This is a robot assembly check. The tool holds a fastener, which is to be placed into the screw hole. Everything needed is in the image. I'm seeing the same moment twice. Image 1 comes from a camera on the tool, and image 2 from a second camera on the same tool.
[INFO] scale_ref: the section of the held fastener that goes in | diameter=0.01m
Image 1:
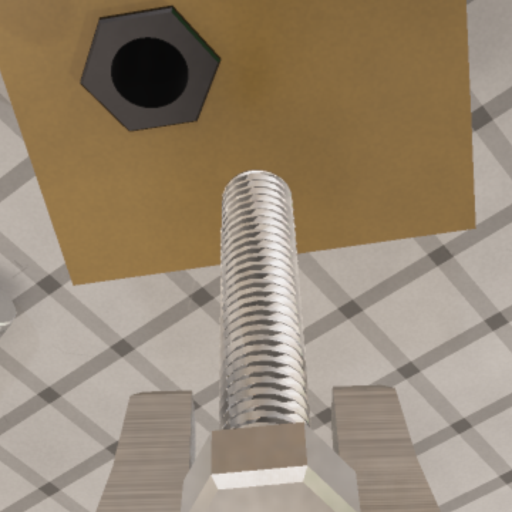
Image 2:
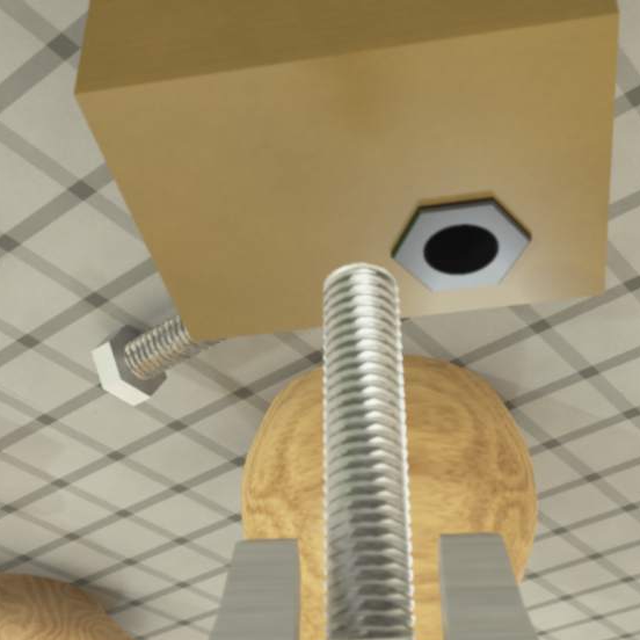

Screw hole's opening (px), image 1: [149, 73]
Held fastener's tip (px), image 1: [256, 197]
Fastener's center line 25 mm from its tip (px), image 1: [260, 311]
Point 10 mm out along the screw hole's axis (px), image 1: [145, 106]
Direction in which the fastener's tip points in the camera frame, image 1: [-0.01, -0.62, 0.78]
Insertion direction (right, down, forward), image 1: [-0.01, -0.62, 0.78]
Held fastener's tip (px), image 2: [360, 285]
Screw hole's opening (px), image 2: [460, 250]
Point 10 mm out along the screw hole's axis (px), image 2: [465, 303]
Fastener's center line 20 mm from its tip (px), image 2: [364, 412]
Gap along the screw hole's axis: 15.8 mm
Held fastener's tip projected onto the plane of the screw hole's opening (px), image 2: [358, 197]
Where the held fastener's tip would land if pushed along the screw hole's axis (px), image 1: [254, 140]
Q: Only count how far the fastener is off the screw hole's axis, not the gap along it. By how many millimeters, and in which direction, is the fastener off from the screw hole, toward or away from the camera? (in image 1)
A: 10.2 mm away from the camera
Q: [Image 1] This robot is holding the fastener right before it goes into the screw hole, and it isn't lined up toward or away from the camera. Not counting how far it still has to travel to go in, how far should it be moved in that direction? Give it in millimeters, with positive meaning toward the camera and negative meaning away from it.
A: +10.2 mm
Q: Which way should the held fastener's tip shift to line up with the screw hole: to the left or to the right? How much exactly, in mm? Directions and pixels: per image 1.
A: 15.9 mm left
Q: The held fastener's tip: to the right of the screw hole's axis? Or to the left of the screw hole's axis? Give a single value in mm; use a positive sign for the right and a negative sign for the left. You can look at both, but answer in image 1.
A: 15.9
